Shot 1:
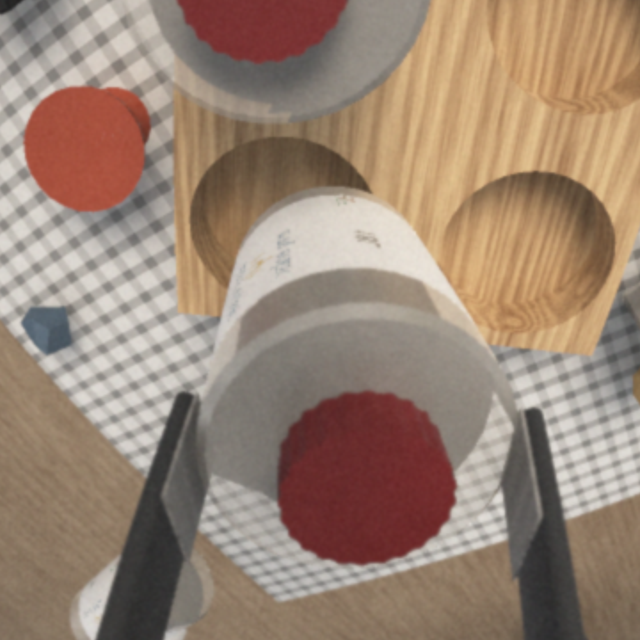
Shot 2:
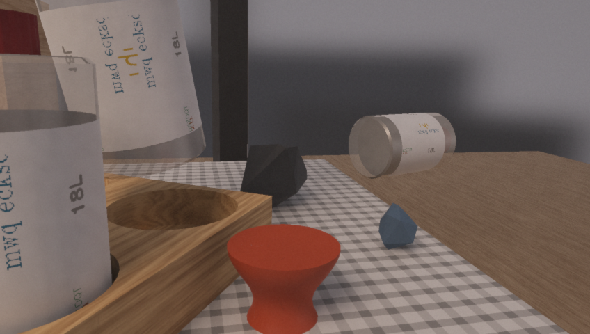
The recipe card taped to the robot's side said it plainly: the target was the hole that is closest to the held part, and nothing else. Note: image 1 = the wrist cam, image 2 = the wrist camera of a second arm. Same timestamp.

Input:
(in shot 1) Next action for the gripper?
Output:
Swing the held part's tail end 4° left and 10° farther from the camera, pivoting on its leading end. Shift the held part 18.7 mm left and 3.7 mm closer to the camera. Then guide it straight in.
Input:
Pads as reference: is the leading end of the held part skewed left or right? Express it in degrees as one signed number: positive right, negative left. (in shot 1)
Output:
-8
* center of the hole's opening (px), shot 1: [283, 228]
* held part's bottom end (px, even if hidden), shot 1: [330, 278]
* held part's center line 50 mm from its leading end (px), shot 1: [342, 348]
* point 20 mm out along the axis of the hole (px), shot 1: [276, 254]
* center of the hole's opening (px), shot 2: [173, 206]
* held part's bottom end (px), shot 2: [149, 158]
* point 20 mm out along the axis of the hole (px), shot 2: [172, 169]
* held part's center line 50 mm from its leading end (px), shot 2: [125, 64]
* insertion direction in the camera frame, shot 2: [-0.03, 0.97, 0.23]
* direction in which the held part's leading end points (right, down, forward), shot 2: [0.11, 0.93, 0.35]
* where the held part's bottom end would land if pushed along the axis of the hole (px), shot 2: [151, 199]
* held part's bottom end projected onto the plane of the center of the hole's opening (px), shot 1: [333, 246]
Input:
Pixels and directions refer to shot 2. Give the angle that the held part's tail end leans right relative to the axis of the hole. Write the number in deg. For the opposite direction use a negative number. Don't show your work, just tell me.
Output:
-10
